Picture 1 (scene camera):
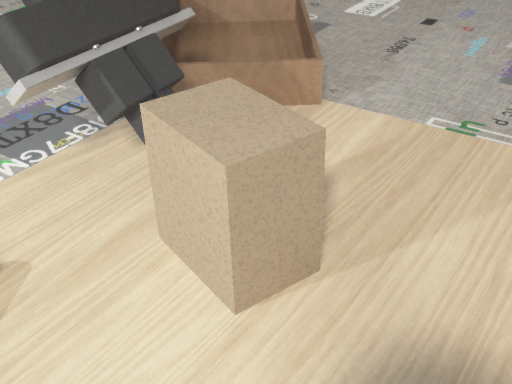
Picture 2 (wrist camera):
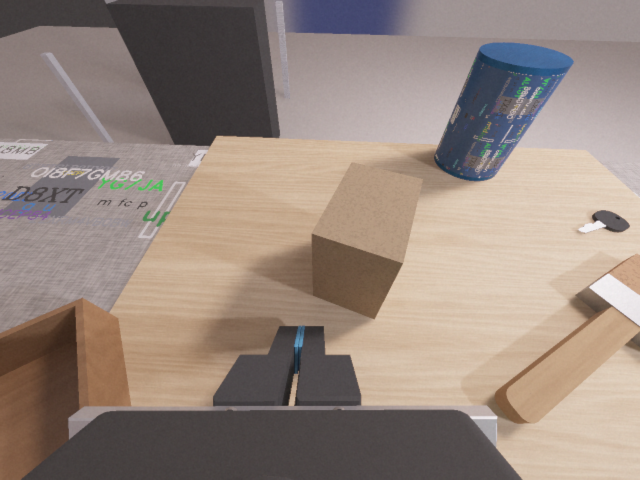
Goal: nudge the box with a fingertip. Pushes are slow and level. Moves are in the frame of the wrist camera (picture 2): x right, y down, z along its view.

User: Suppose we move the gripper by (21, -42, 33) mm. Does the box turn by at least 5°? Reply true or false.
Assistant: true

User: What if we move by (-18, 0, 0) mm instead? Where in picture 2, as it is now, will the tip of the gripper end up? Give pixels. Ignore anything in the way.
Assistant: (274, 336)

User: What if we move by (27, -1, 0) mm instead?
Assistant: (342, 334)
